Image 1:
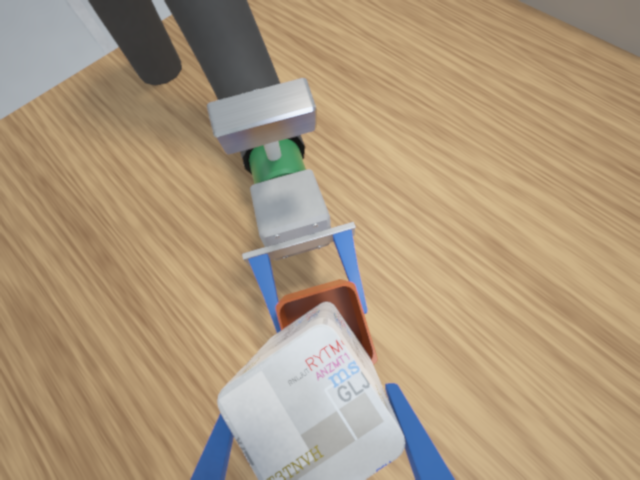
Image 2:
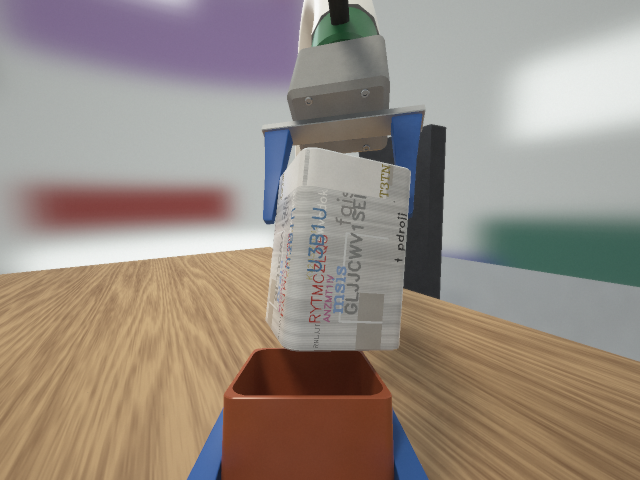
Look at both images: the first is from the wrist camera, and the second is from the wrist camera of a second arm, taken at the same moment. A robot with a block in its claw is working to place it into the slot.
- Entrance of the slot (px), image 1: (326, 333)
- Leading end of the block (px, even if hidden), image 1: (318, 355)
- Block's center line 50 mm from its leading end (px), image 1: (313, 387)
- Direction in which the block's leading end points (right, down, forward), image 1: [0.09, 0.11, 0.99]
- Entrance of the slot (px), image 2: (307, 366)
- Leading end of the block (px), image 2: (325, 332)
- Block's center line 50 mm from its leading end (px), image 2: (333, 232)
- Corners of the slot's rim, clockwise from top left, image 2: (257, 348), (358, 348), (388, 395), (226, 395)
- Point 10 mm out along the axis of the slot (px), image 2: (307, 344)
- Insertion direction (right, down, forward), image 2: [0.00, 0.99, -0.11]
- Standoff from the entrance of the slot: 13.2 mm
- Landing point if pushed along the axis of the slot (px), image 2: (325, 360)
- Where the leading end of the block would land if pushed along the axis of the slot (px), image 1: (318, 349)
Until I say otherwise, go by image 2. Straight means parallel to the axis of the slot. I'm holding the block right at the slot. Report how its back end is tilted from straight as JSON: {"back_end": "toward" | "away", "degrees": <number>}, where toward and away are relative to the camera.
{"back_end": "toward", "degrees": 2}
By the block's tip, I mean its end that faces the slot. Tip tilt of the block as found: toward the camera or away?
As found, the tip is tilted 2° away from the camera.
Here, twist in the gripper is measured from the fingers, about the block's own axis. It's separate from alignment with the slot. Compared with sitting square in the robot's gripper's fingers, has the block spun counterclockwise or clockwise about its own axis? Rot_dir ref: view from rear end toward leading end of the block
Counterclockwise
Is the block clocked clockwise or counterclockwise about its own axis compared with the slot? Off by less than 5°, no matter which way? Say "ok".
Counterclockwise
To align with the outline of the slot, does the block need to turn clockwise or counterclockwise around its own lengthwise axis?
Clockwise
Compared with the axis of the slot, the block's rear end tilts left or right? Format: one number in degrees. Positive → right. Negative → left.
5
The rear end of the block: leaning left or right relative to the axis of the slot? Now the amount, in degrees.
Right, 5°
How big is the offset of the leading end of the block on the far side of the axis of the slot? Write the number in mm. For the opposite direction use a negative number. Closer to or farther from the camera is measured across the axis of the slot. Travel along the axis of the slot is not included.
9.2
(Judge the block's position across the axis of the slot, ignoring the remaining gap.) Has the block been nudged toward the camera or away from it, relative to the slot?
Away from it
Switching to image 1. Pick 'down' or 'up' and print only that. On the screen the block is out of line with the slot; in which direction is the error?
down
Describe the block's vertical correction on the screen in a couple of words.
Move it up
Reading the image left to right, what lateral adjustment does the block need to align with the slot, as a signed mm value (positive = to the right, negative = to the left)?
+5.8 mm
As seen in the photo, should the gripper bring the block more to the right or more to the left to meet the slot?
It should bring it more to the right.
